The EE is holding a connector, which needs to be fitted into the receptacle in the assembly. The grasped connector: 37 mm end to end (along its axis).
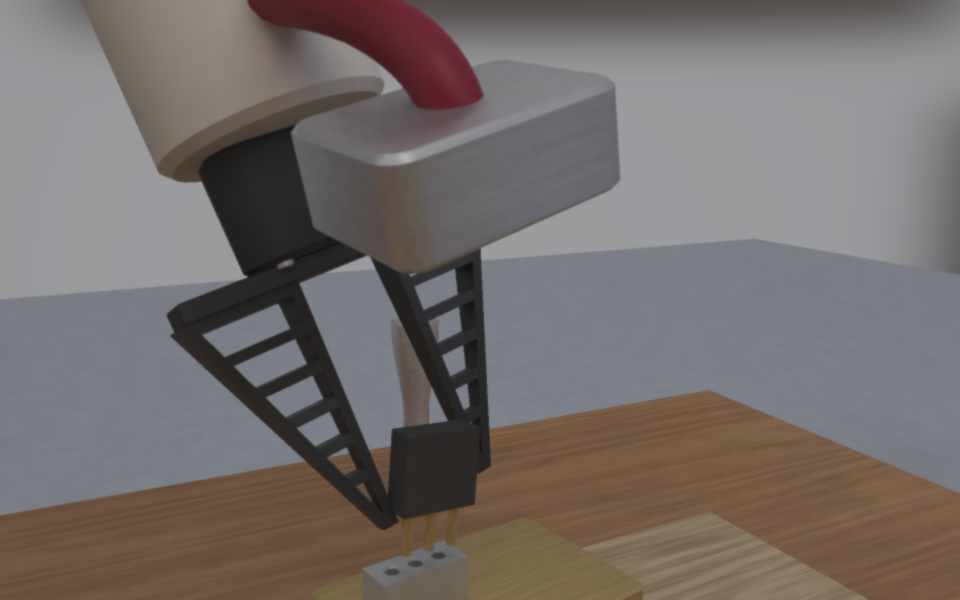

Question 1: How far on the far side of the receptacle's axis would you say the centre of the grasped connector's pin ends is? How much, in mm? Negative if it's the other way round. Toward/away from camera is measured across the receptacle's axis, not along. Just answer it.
2.2

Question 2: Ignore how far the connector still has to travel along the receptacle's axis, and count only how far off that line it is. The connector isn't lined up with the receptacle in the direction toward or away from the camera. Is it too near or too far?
Too far

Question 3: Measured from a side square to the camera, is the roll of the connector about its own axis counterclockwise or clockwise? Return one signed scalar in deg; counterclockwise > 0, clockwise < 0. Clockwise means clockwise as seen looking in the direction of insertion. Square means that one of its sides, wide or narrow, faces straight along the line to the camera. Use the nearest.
35

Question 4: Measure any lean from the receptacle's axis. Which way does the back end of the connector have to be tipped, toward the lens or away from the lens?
Toward the lens

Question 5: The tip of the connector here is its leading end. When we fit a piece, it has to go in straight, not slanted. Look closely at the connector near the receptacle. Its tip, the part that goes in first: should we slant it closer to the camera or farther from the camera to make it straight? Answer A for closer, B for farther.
B

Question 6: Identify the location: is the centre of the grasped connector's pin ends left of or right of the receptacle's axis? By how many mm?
right, 3.9 mm

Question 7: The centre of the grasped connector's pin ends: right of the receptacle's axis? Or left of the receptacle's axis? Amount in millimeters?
right, 3.9 mm
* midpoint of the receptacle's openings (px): (415, 562)
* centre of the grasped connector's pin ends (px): (428, 549)
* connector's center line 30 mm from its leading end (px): (435, 451)
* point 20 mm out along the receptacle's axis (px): (414, 499)
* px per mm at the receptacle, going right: 3.4
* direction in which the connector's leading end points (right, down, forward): [-0.07, 0.99, 0.14]
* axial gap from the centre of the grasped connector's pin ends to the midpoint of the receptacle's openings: 3.0 mm
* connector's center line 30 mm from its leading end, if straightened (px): (427, 453)
